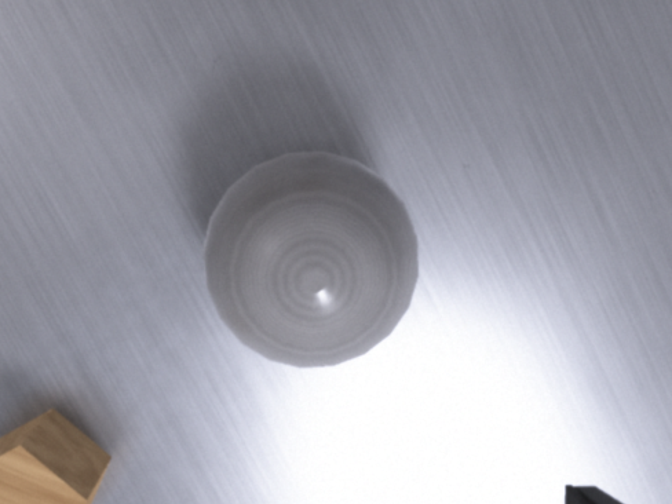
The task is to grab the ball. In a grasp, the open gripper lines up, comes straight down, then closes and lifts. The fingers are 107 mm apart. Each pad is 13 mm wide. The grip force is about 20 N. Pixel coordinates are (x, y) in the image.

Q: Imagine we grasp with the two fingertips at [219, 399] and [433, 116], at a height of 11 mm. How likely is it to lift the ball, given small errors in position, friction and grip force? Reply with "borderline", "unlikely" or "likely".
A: likely
